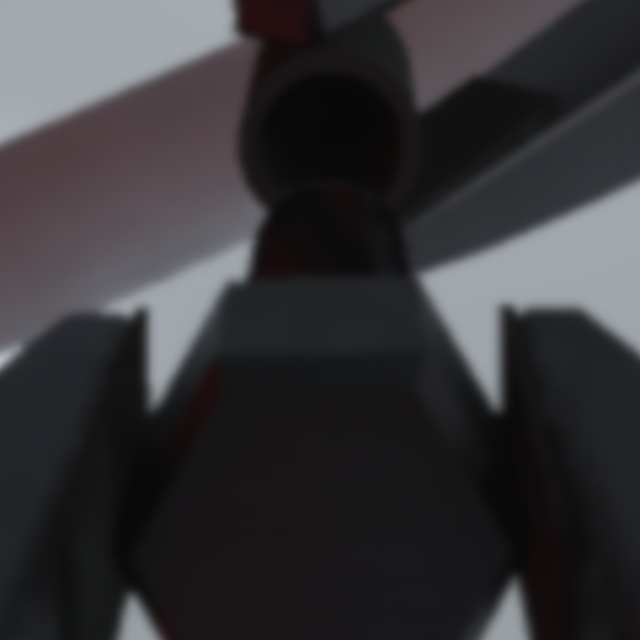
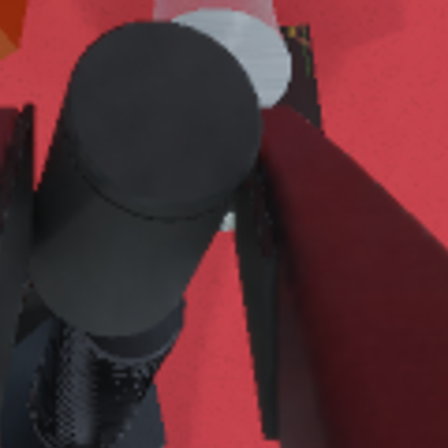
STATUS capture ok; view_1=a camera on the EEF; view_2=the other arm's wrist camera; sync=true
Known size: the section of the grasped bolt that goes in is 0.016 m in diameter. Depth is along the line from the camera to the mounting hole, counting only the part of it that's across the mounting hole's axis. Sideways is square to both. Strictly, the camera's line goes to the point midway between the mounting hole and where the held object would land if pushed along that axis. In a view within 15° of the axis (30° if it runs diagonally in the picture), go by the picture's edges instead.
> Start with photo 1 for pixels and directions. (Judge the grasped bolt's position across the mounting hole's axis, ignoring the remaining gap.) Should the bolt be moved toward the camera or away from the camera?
toward the camera
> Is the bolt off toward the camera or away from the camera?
away from the camera
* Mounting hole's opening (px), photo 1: [330, 144]
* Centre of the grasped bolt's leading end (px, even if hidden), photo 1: [328, 257]
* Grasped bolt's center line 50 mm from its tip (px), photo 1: [322, 505]
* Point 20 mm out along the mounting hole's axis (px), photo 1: [328, 201]
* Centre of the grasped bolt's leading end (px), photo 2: [128, 298]
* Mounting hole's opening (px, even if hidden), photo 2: [109, 243]
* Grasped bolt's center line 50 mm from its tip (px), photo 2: [69, 423]
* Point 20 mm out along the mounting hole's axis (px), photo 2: [82, 309]
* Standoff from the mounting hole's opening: 18.7 mm
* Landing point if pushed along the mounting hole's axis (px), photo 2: [156, 236]
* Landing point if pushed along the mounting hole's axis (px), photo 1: [330, 198]
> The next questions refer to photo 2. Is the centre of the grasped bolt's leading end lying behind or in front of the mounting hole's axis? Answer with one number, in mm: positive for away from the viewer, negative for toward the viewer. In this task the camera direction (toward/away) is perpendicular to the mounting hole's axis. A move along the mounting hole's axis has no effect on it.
+3.5
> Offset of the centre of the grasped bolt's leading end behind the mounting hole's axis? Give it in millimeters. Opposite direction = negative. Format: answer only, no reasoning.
+3.5
